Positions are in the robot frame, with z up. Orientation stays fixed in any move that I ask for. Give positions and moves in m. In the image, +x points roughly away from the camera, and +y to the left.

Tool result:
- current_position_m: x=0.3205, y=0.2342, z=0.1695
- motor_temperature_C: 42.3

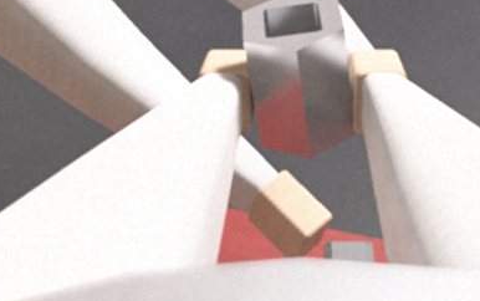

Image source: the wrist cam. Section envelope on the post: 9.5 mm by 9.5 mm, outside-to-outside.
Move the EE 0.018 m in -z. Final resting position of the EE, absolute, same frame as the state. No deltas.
x=0.3205, y=0.2342, z=0.1515
